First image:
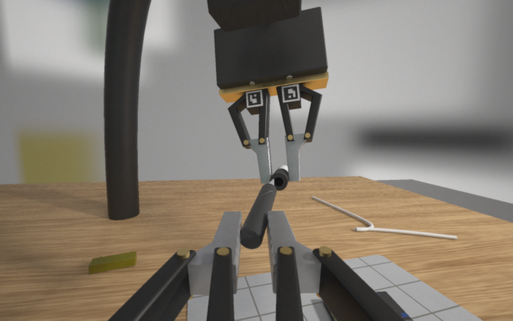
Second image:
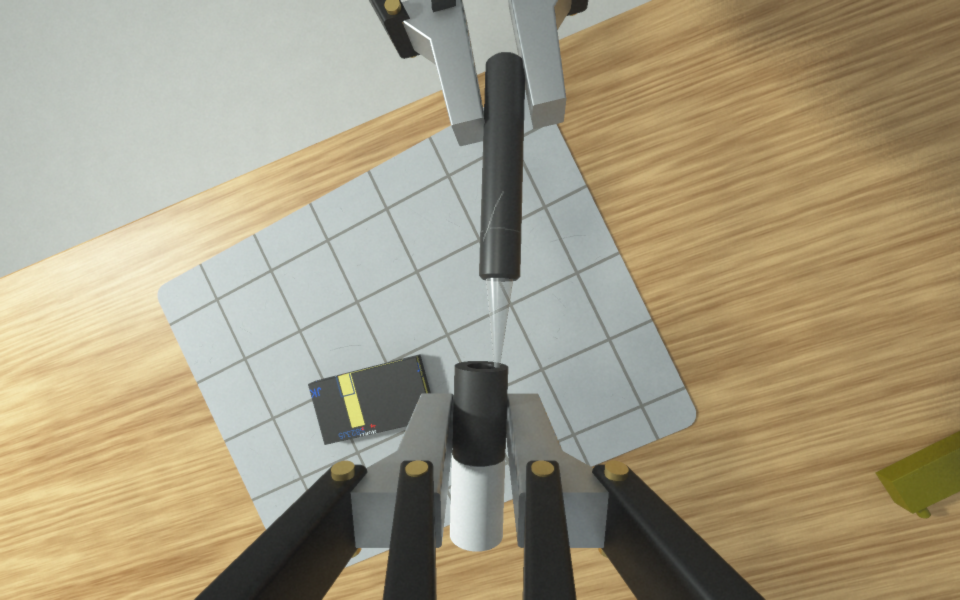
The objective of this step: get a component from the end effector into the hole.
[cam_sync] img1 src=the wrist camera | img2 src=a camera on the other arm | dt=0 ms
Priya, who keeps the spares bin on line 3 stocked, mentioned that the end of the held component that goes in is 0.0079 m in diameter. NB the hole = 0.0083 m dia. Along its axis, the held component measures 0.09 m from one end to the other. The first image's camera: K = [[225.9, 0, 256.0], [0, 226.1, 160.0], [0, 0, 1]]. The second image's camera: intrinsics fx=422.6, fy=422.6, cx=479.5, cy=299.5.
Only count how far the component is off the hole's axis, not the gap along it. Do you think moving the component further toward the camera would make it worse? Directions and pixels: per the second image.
Yes
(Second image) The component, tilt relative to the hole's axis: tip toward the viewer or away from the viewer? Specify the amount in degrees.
toward, 7 degrees
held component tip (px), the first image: (273, 179)
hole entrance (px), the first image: (278, 181)
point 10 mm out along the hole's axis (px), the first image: (277, 184)
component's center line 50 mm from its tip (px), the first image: (263, 204)
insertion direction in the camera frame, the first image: [0.21, -0.11, 0.97]
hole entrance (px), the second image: (481, 366)
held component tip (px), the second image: (497, 367)
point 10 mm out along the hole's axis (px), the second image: (482, 331)
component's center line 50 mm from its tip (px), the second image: (501, 194)
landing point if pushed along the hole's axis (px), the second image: (497, 368)
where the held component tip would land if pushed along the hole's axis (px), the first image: (273, 179)
